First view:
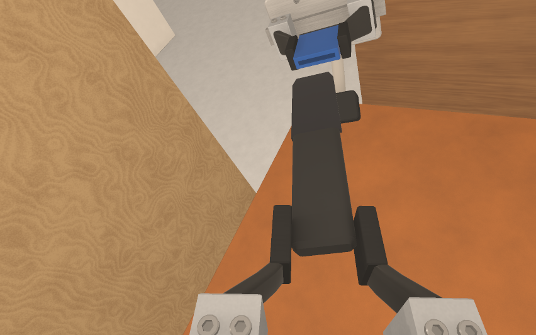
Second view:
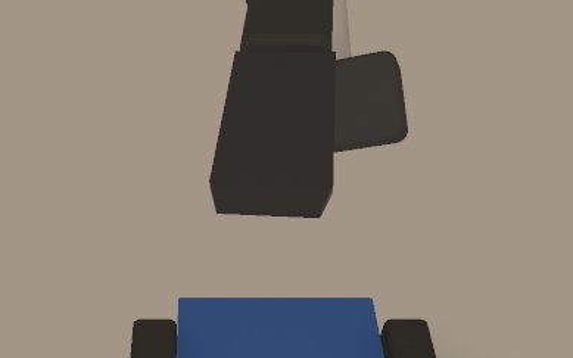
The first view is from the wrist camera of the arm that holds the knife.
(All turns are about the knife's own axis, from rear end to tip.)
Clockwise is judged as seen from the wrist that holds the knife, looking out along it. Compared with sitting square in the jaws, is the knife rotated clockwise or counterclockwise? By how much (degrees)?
15° counterclockwise
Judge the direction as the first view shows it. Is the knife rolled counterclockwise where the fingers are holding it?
yes
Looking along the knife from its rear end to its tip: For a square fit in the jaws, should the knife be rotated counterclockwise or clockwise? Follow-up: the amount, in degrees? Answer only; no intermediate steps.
15° clockwise
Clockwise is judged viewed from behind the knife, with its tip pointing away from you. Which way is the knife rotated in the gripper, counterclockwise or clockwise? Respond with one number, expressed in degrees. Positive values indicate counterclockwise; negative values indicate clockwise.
+15
